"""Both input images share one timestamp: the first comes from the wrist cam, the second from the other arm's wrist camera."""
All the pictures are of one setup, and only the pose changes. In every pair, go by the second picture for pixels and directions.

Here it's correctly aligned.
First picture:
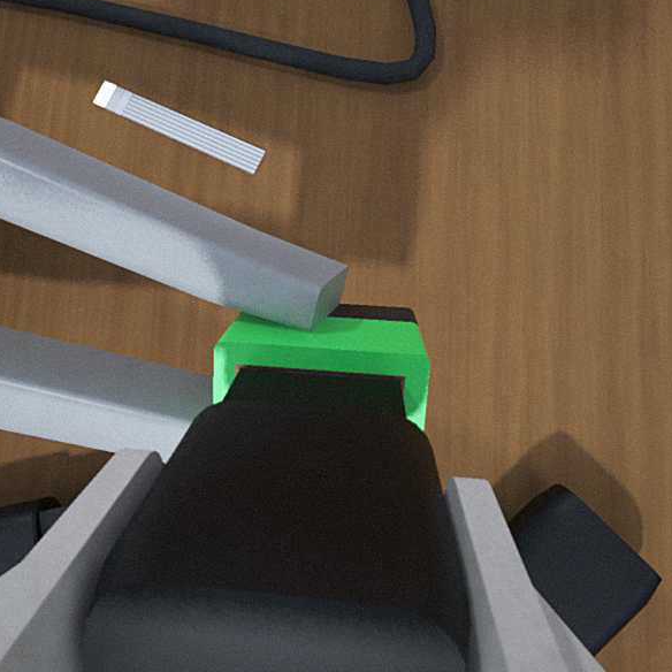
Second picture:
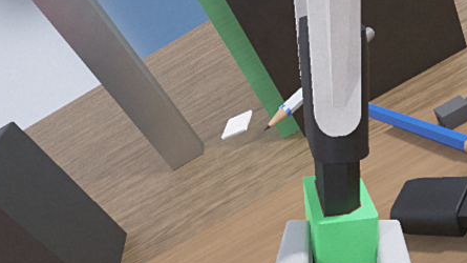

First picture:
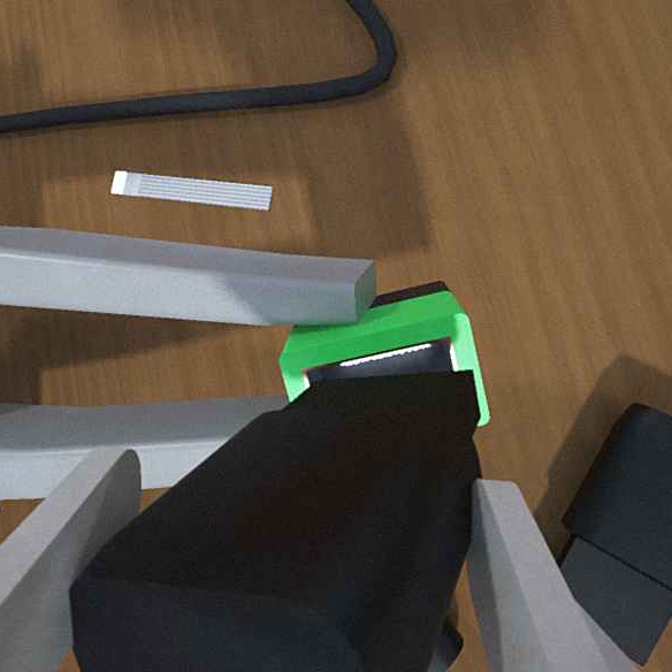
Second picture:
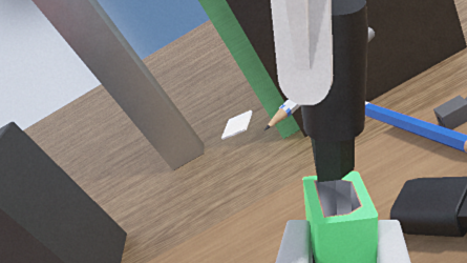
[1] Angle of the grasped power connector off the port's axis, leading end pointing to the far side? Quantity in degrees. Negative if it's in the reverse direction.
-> 19
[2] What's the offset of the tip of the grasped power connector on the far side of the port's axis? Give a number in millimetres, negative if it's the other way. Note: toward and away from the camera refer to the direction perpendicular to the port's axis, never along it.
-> 2
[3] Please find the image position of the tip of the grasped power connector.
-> [331, 153]
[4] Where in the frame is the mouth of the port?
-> [337, 195]
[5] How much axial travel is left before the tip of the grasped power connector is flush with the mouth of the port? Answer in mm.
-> 14 mm

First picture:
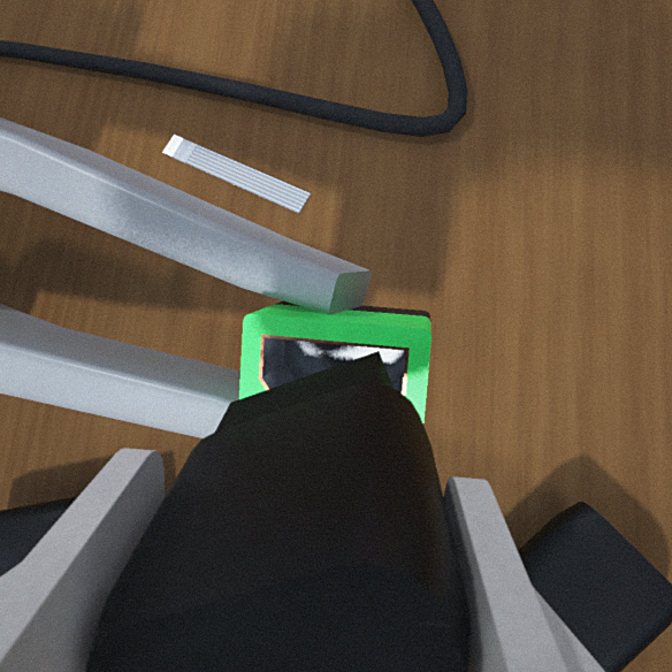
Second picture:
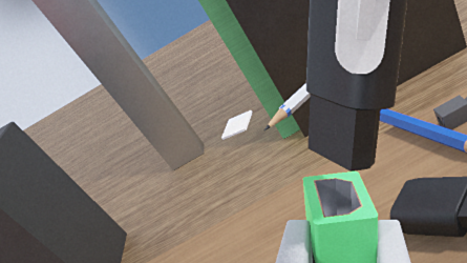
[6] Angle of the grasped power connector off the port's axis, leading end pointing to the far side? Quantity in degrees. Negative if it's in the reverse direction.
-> -7
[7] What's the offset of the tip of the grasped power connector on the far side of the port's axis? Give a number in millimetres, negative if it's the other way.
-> 0
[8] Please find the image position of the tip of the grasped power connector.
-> [343, 157]
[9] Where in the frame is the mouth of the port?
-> [337, 195]
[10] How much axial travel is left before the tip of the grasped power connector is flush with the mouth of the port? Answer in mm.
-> 13 mm

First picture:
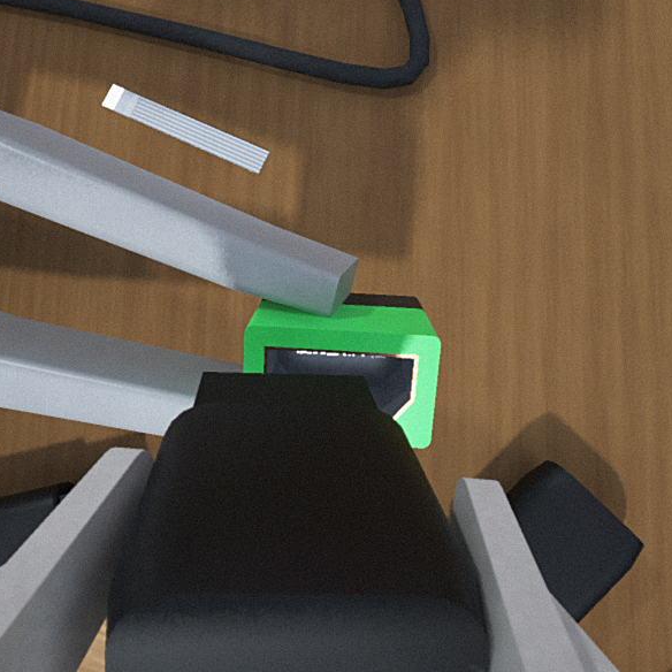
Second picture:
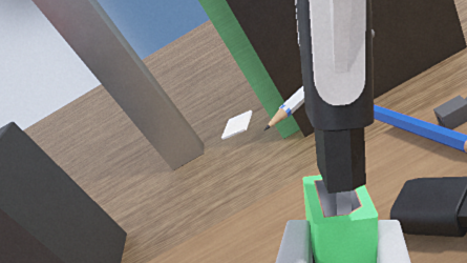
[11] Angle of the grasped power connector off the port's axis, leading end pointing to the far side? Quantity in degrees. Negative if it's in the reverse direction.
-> -6
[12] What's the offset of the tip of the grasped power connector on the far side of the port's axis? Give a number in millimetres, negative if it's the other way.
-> -8
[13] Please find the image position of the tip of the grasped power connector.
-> [341, 177]
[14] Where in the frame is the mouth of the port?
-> [337, 195]
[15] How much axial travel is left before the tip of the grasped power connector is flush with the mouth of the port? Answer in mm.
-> 11 mm

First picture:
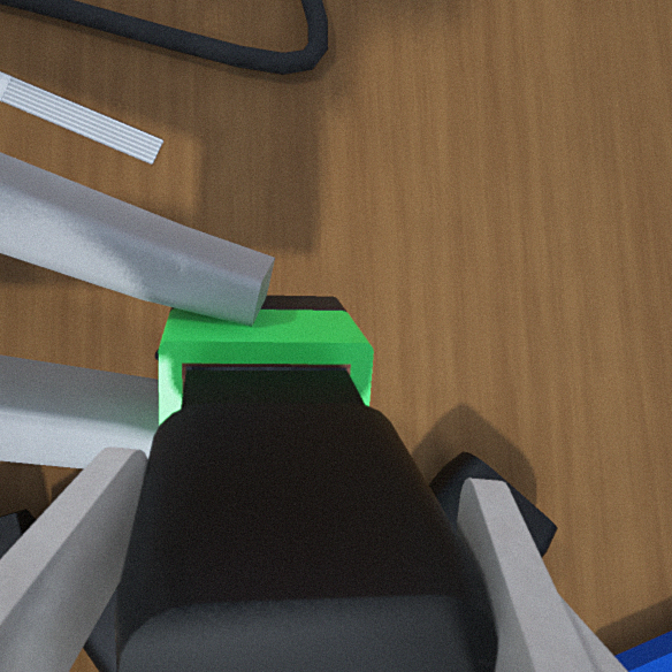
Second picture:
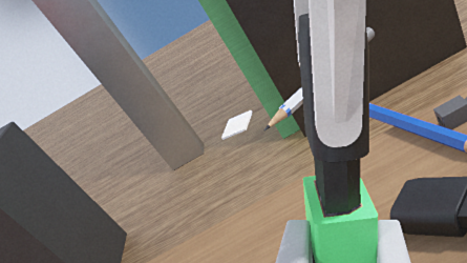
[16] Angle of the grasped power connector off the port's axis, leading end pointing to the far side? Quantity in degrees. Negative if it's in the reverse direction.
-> 0
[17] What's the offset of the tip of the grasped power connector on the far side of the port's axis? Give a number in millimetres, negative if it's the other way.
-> 0
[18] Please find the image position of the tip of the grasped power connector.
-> [337, 193]
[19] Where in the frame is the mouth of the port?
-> [337, 195]
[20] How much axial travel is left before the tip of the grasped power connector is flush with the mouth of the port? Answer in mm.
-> 1 mm

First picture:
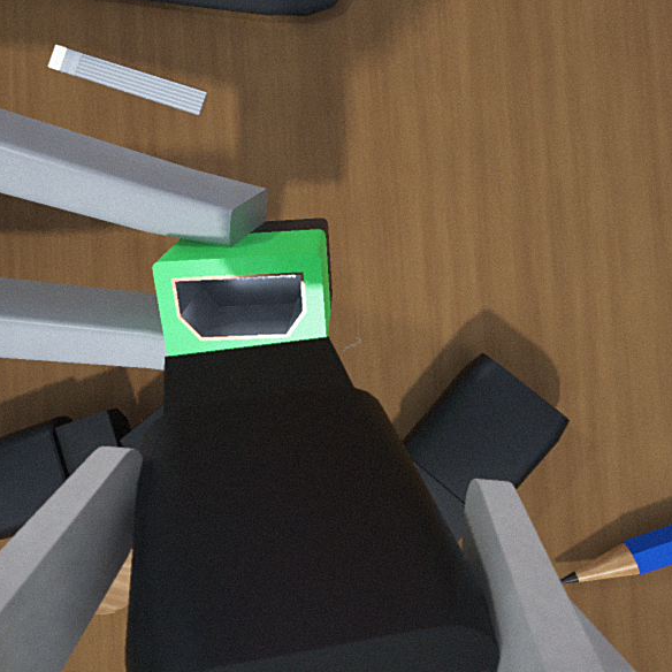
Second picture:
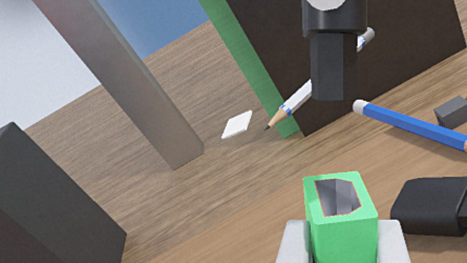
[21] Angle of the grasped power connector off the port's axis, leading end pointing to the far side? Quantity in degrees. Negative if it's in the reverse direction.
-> -15
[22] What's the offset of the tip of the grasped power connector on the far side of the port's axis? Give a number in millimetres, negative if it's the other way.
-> 7
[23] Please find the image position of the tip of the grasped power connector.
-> [333, 99]
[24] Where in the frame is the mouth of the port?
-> [337, 195]
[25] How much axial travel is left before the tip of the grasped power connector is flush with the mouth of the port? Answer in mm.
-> 29 mm
